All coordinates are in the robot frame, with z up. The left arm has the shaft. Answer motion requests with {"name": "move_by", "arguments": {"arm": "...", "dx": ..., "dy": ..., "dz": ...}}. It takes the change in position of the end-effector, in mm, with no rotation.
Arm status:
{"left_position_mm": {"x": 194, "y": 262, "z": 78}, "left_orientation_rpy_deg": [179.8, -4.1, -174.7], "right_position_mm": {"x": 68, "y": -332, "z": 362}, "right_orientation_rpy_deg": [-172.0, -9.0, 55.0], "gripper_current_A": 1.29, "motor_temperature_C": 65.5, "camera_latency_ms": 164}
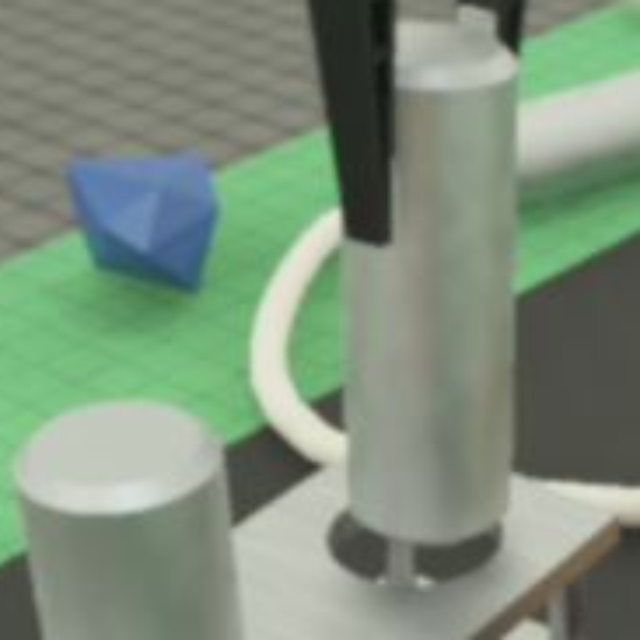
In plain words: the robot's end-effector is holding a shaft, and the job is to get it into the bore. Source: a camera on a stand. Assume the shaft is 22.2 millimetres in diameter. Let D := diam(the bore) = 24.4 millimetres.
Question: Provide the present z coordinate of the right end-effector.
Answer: 362 mm
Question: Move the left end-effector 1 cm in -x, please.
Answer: {"name": "move_by", "arguments": {"arm": "left", "dx": -10, "dy": 0, "dz": 0}}
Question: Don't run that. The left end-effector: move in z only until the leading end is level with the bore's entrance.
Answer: {"name": "move_by", "arguments": {"arm": "left", "dx": 0, "dy": 0, "dz": -3}}
